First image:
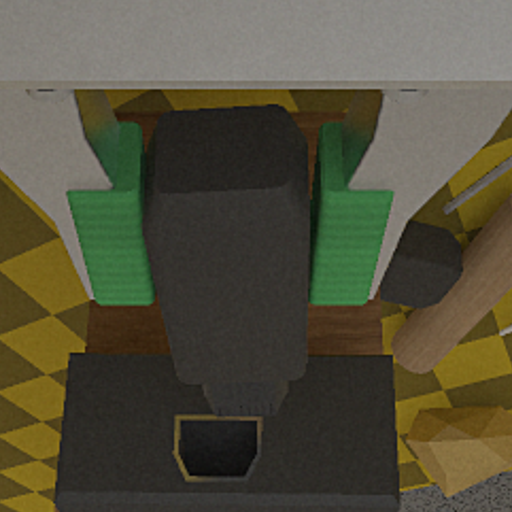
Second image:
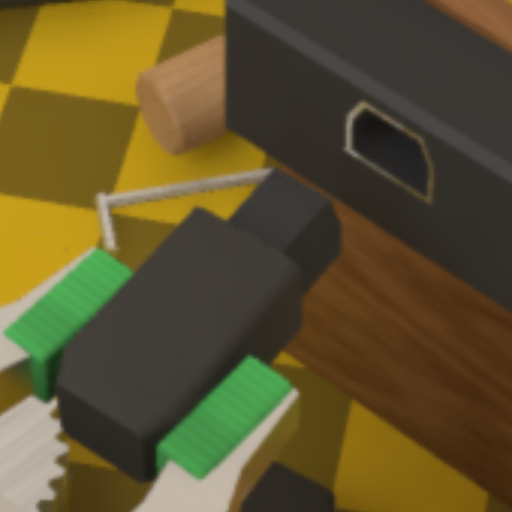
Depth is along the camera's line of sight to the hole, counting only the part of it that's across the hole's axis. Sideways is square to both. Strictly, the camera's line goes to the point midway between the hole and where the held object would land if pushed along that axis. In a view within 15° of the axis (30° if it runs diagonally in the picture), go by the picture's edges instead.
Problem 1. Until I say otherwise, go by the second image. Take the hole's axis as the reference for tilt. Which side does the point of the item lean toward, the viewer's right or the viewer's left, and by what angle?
The viewer's left, 3°

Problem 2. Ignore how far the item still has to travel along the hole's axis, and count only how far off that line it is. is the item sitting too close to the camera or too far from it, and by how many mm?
too far from the camera, 7.1 mm

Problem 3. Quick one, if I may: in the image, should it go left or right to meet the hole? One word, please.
right

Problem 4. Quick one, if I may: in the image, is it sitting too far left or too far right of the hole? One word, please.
left

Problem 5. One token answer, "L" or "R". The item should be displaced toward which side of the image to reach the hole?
R
